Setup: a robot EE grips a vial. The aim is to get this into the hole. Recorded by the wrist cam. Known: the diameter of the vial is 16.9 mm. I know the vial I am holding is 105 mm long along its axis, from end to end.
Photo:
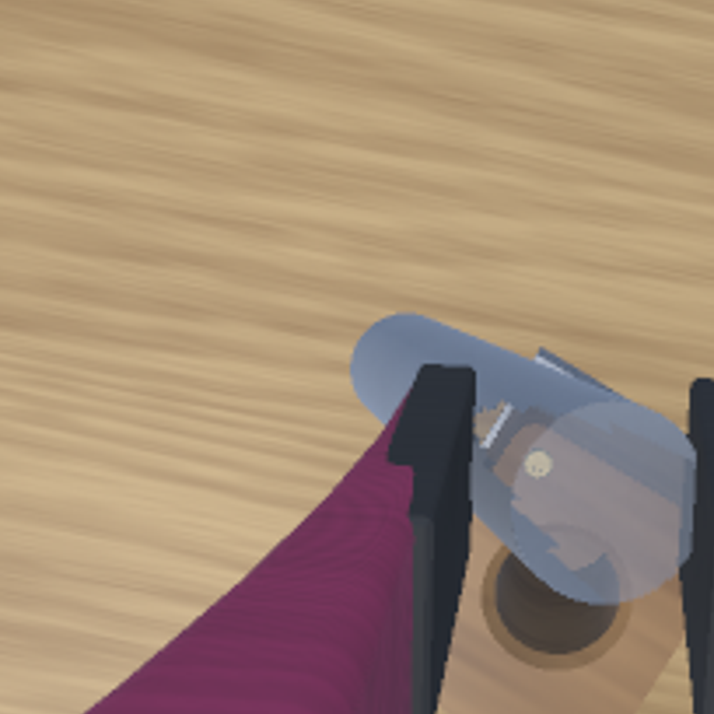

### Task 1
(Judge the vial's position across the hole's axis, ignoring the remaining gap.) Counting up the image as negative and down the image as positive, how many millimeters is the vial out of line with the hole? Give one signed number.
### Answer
-37.1 mm
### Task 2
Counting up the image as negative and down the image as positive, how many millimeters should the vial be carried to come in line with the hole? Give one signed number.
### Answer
+37.1 mm
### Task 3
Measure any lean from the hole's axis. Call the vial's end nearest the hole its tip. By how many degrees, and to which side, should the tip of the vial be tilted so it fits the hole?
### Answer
17° to the right
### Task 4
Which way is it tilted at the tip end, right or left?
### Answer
left
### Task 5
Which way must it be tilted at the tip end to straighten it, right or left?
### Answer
right
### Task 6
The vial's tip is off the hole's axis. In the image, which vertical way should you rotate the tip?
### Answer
Up
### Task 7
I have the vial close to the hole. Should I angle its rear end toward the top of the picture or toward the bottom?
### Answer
Bottom
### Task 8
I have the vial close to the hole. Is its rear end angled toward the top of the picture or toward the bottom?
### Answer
Top
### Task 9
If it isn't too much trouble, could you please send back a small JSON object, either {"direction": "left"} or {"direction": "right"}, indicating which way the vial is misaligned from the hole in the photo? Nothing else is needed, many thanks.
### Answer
{"direction": "left"}
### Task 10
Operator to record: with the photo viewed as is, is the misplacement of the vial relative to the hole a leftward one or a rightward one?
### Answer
Leftward
